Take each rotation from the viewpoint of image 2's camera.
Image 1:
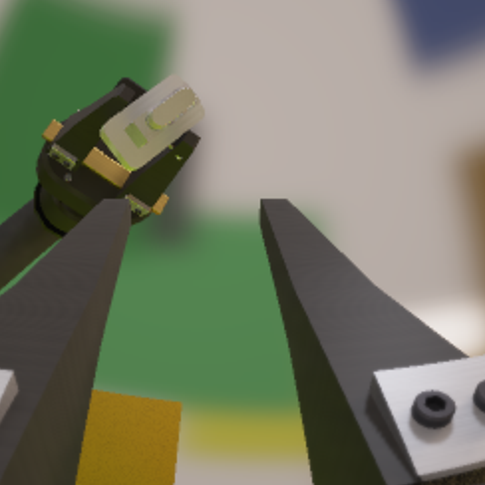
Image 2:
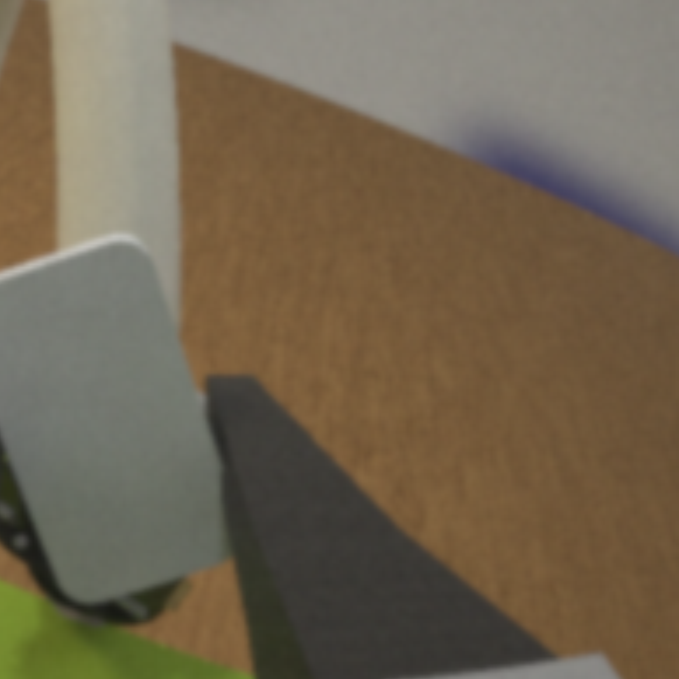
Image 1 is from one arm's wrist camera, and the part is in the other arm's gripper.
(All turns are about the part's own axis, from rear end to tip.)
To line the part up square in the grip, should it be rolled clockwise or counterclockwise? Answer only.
clockwise
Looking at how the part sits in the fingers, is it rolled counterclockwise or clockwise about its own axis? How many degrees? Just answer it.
counterclockwise, 19 deg
